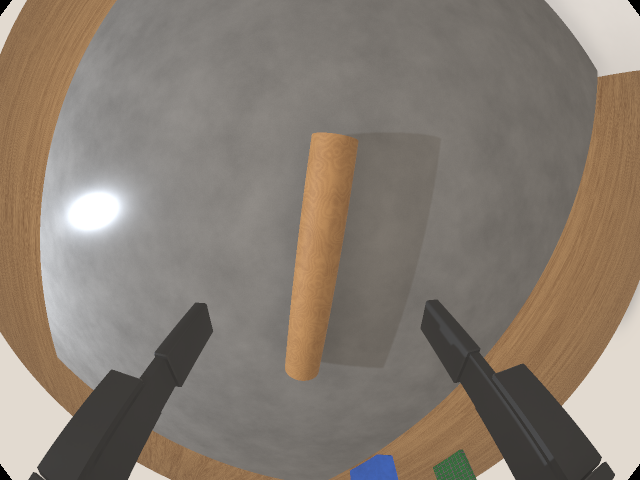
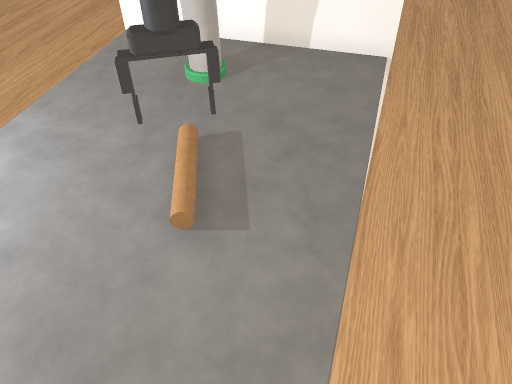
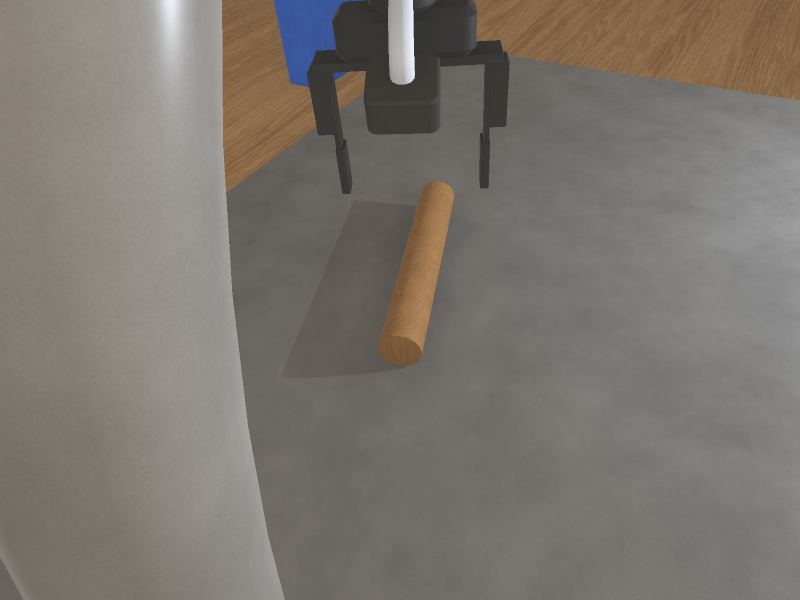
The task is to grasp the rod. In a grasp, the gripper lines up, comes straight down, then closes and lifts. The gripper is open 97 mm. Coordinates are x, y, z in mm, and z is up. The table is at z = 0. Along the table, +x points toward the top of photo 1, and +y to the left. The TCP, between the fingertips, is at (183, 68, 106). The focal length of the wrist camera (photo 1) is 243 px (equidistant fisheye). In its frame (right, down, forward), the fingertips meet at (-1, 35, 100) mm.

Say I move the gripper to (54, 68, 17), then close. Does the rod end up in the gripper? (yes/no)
no

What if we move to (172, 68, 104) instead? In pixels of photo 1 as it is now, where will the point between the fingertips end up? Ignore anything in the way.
(315, 338)

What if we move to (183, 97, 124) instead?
(240, 346)

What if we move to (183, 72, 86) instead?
(307, 298)

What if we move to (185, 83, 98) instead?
(283, 309)

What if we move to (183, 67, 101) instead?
(318, 315)

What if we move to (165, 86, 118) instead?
(274, 370)

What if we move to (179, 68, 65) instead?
(316, 289)

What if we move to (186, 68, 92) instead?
(316, 299)
